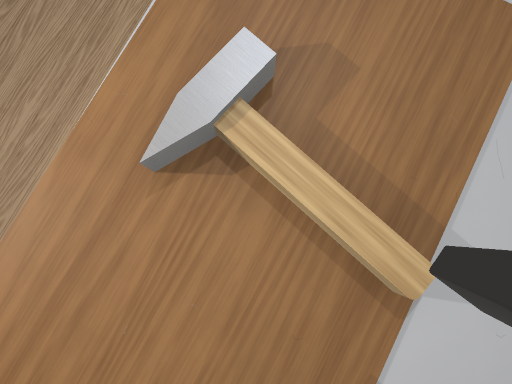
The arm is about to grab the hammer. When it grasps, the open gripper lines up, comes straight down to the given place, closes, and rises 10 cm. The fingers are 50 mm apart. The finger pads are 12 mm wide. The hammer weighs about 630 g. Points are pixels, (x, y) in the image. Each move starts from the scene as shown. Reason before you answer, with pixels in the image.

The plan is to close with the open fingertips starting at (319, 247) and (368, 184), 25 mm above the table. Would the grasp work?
Way in: clear.
Between the pads: nothing. They close 4 mm short of it.
Answer: No

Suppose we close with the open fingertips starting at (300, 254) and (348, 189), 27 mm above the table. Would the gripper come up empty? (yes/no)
Way in: clear.
Between the pads: nothing. They close 5 mm short of it.
Answer: yes
